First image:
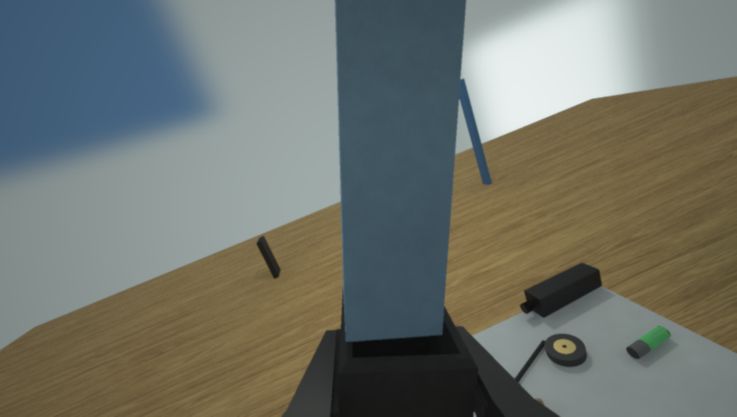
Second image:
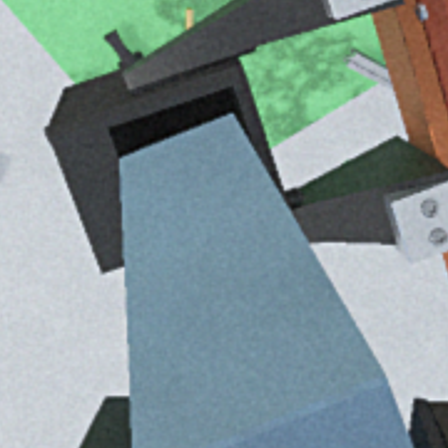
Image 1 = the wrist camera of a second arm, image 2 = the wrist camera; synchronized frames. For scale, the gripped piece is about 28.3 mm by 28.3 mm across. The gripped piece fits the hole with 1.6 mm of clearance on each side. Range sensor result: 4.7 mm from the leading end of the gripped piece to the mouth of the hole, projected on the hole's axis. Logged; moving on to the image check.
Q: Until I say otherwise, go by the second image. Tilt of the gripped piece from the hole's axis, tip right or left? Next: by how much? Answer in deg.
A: left, 2 degrees
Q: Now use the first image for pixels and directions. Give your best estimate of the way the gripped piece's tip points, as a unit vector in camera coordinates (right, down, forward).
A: [0.00, 0.96, 0.27]
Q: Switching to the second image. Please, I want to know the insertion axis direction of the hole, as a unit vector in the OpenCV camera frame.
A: [-0.05, -0.20, 0.98]
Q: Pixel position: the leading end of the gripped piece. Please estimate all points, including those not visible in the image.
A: (197, 188)
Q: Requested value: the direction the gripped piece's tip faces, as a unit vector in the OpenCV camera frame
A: [-0.09, -0.19, 0.98]
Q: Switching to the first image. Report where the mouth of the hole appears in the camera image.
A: (398, 323)
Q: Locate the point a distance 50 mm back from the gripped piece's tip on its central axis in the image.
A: (388, 161)
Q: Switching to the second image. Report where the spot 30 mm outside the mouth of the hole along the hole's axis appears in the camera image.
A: (199, 209)
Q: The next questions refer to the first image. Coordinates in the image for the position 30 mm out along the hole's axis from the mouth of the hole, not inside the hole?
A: (401, 239)
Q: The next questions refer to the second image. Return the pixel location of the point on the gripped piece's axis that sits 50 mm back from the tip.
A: (225, 276)
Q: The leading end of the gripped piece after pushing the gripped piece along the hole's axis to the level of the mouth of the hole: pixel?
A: (196, 182)
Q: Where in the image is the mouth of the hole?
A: (191, 166)
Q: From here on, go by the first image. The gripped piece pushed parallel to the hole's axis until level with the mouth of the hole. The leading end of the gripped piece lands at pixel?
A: (386, 323)
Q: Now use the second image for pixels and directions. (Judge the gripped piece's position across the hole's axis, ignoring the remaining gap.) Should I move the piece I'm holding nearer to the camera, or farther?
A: I should move it nearer.
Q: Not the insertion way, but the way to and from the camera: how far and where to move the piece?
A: 4 mm closer to the camera
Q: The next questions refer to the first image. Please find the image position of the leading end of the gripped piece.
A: (386, 311)
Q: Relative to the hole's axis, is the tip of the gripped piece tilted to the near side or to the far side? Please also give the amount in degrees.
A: far side, 2 degrees
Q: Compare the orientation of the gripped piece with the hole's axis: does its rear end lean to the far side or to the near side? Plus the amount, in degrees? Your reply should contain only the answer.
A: near side, 2 degrees
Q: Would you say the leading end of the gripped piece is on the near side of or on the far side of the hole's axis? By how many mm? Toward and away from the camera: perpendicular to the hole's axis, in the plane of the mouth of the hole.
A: near side, 1 mm
